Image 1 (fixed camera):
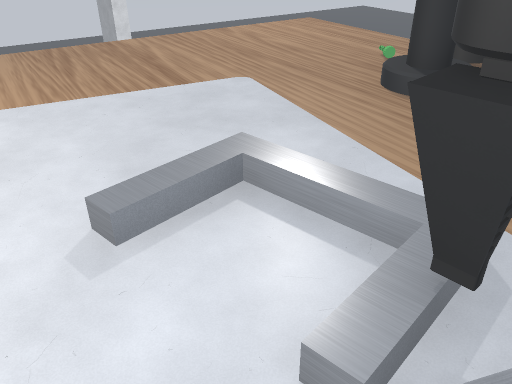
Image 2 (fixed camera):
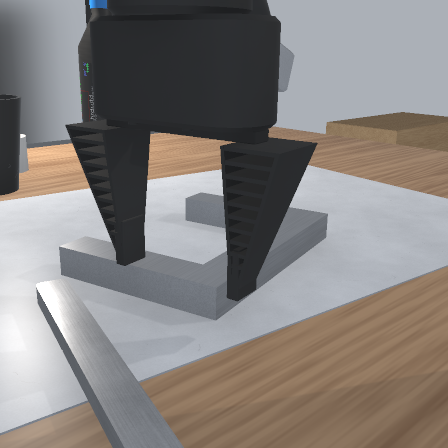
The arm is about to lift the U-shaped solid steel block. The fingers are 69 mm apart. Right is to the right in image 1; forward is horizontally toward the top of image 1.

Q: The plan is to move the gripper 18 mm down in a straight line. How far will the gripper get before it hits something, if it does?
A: About 6 mm
